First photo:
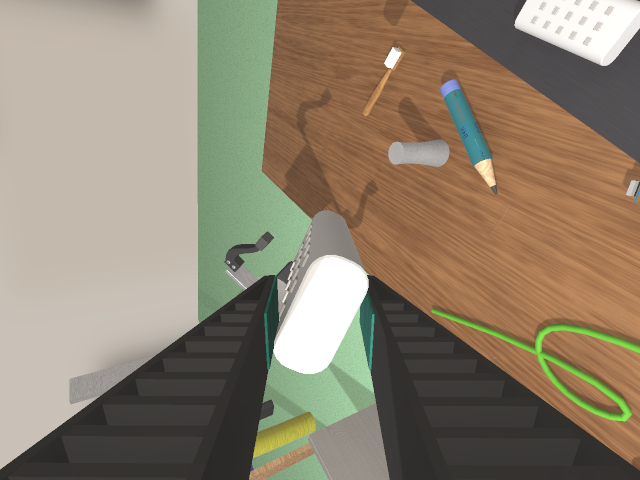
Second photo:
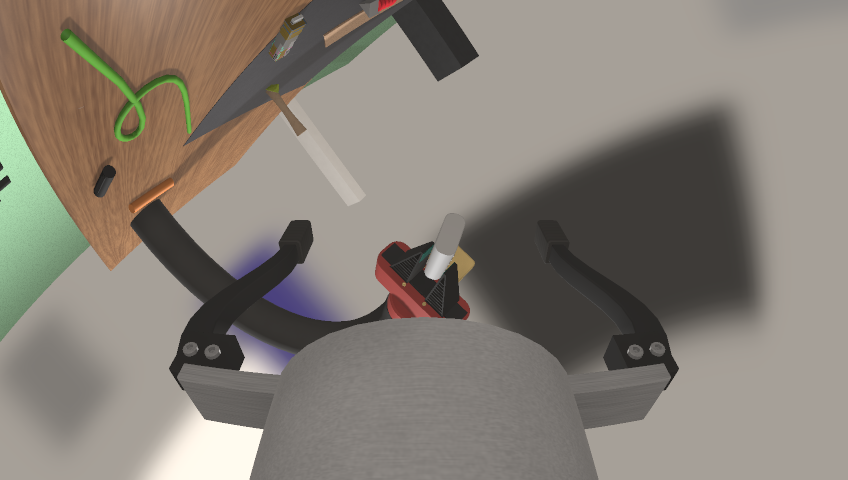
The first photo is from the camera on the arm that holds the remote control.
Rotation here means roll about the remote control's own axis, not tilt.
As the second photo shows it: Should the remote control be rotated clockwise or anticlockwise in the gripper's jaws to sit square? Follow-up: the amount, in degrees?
24.4° clockwise

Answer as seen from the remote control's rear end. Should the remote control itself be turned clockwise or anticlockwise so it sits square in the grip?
anticlockwise

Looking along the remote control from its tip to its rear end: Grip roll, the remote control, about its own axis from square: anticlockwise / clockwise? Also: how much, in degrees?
24.4° anticlockwise
